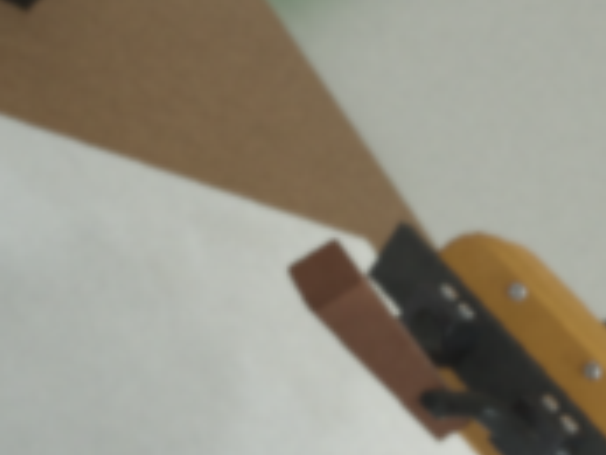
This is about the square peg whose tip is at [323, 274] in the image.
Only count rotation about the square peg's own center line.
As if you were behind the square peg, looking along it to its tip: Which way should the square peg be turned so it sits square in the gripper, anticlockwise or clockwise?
Clockwise
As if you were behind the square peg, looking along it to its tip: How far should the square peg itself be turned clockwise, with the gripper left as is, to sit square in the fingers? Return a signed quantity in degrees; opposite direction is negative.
9
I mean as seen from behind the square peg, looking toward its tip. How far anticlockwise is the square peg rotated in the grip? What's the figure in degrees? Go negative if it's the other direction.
9
